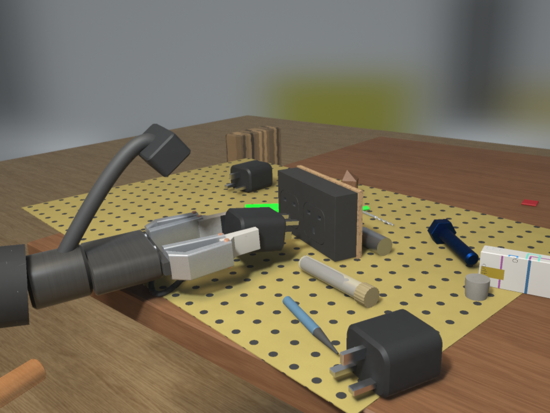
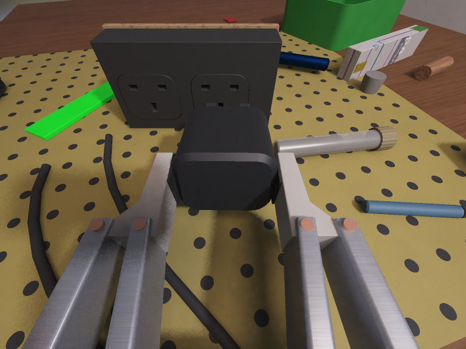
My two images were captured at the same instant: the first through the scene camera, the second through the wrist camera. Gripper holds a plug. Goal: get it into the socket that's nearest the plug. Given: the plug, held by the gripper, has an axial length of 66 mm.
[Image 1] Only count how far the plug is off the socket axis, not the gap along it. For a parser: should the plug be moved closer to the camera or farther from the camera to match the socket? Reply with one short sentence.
It should be moved farther from the camera.
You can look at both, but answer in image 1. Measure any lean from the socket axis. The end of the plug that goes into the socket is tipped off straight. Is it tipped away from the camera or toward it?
away
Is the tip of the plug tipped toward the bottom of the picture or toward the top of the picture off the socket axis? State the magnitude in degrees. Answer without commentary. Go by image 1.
Down, 7°
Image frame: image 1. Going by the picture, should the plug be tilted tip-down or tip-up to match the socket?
tip-up
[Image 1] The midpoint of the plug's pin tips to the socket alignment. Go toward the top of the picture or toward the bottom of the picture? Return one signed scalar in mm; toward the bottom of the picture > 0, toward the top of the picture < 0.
0.1
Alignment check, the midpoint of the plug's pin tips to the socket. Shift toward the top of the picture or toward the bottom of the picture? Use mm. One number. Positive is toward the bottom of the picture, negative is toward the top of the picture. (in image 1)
0.1
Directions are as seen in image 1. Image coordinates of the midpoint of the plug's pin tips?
(291, 227)
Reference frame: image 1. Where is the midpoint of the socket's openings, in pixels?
(313, 223)
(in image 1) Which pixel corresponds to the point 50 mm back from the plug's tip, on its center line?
(247, 230)
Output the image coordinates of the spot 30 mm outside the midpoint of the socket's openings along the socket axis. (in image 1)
(288, 228)
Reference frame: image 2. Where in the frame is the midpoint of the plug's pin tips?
(228, 119)
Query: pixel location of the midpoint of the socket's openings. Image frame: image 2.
(220, 99)
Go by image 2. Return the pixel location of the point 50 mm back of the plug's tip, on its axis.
(225, 166)
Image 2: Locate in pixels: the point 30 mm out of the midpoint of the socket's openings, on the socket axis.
(219, 122)
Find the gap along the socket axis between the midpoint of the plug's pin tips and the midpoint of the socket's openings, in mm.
30.1 mm
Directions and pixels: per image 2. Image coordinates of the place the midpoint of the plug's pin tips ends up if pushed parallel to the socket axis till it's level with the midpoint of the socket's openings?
(228, 95)
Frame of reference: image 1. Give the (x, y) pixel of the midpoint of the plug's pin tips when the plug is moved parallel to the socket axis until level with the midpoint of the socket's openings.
(316, 222)
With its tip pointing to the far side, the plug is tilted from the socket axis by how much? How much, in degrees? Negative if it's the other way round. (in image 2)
8
